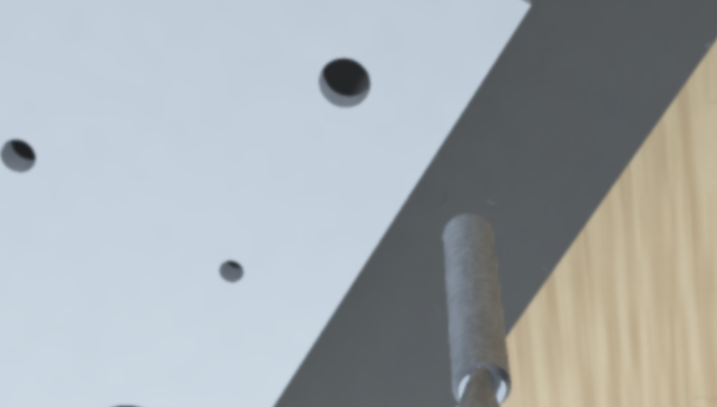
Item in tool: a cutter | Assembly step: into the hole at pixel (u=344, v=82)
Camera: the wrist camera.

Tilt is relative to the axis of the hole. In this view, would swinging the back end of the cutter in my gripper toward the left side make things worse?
No
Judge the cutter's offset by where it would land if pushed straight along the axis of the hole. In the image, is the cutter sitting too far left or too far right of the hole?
Right
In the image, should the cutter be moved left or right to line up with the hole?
Left
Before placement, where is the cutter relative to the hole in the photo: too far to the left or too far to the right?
It's too far to the right.
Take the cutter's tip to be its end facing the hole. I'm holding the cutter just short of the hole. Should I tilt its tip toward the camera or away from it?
Away from the camera.
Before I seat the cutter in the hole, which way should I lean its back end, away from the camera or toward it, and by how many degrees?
Toward the camera, by 4.4 degrees.
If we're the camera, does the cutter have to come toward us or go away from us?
toward us
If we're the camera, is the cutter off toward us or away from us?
away from us
